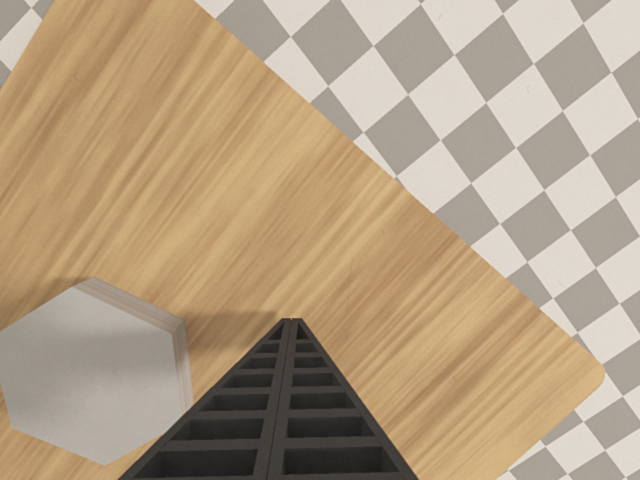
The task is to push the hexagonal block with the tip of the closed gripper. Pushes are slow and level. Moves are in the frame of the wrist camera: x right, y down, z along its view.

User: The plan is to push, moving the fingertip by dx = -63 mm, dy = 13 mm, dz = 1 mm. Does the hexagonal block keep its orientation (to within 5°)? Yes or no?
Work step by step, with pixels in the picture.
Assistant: The push goes from [292, 336] to [154, 363].
In the picture, it goes mostly left.
The center of mass is at [99, 372]. Projected to the push's height, it's at [96, 375].
The push's line passes through the center of mass.
Pushing left, through the center of mass, slides it with almost no turn.
Answer: Yes

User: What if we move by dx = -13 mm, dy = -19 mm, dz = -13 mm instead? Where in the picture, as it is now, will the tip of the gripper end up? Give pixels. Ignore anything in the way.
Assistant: [257, 299]
